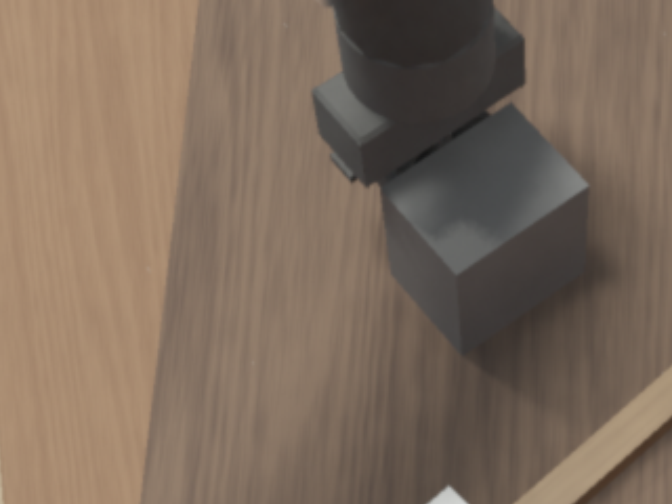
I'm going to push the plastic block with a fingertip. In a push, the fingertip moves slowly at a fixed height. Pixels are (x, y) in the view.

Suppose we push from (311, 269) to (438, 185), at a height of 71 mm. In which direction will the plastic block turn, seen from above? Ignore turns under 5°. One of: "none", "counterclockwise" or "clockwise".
clockwise

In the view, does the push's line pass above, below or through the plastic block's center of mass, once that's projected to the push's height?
Above it

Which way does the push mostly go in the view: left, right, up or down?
right
